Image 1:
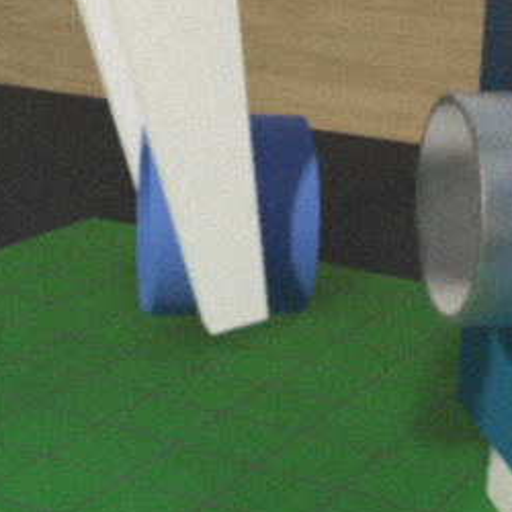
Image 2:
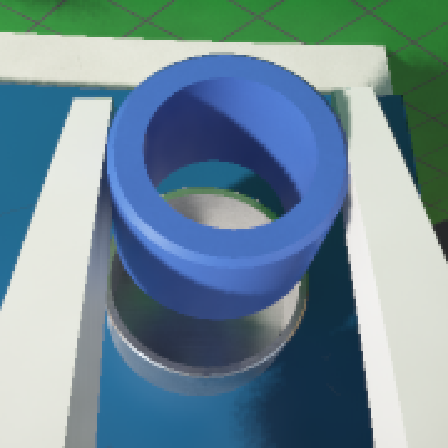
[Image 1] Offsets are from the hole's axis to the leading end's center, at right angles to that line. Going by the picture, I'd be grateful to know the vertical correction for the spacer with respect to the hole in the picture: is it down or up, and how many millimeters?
Up, 1 mm
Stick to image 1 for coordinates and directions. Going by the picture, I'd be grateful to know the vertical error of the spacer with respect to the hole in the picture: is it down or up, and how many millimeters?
Down, 1 mm
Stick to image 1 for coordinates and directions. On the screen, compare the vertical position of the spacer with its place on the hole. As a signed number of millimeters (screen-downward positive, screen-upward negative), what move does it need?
-1 mm
